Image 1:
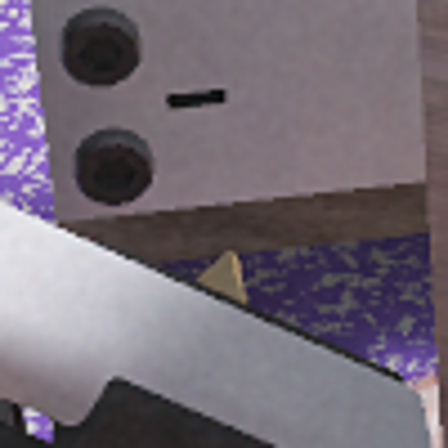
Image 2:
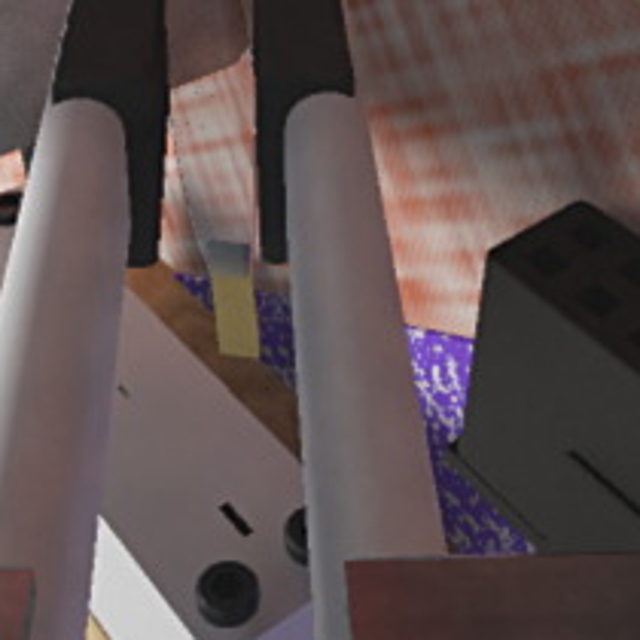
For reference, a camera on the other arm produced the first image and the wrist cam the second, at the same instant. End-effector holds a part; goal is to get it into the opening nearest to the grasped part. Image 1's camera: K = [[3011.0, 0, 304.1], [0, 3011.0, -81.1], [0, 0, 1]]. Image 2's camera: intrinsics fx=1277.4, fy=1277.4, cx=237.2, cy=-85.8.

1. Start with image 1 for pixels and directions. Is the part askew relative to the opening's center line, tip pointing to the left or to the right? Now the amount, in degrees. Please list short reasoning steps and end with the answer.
Tip at x=213, y=269
10 mm back along its center line: x=227, y=337
If it were straight, that would be at x=223, y=344
The difference has a component of 4.4 px to the right
At about 13.37 px/mm, that's 4.4 / 13.37 = 0.3 mm
Its rear end leans asin(0.3 / 10) = 2° that way, so its tip points to the left
Answer: left, 2 degrees
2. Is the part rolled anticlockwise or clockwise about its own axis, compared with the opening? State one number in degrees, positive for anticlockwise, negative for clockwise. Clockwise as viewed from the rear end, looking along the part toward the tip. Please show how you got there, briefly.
Across its tip, its midline runs from x=192, y=286 to x=233, y=251
Matched to the opening, that would run from x=185, y=272 to x=241, y=265
So it's rolled about 38° anticlockwise
Answer: +38
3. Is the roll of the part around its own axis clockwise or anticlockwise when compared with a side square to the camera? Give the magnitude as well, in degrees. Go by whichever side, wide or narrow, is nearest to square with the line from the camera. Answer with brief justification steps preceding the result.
Across its tip, its midline runs from x=192, y=286 to x=233, y=251
Square to the camera, that would run from x=185, y=274 to x=240, y=263
So it's rolled about 33° anticlockwise
Answer: anticlockwise, 33 degrees
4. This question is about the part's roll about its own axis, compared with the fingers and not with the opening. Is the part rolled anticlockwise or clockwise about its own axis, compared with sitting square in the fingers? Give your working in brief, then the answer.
Across its tip, its midline runs from x=192, y=286 to x=233, y=251
Square in the fingers, that would run from x=199, y=290 to x=227, y=247
So it's rolled about 16° clockwise
Answer: clockwise
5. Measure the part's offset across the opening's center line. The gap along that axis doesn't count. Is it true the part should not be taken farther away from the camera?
Yes
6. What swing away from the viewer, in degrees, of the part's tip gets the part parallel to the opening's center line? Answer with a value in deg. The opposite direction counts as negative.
-3
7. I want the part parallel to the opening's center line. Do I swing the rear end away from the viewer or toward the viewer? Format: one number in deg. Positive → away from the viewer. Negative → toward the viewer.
+3
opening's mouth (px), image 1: x=196, y=99
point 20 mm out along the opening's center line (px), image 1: x=214, y=228
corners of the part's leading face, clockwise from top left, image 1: x=189, y=284, x=230, y=248, x=236, y=254, x=196, y=289
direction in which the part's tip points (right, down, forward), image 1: [-0.13, -0.41, 0.90]
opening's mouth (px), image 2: x=235, y=519
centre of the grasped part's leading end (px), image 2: x=240, y=353
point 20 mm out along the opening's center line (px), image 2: x=231, y=384
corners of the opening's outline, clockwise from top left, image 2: x=218, y=507, x=227, y=502, x=253, y=531, x=244, y=537
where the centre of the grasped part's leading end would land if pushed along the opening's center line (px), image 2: x=245, y=518
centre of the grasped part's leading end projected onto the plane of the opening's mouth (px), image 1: x=191, y=109
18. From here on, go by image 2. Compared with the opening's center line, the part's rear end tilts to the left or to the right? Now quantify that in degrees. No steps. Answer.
left, 4 degrees
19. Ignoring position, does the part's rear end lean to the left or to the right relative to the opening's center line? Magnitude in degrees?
left, 4 degrees
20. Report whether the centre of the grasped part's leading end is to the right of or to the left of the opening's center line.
right
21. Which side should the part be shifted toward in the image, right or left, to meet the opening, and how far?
Left, 1.1 mm
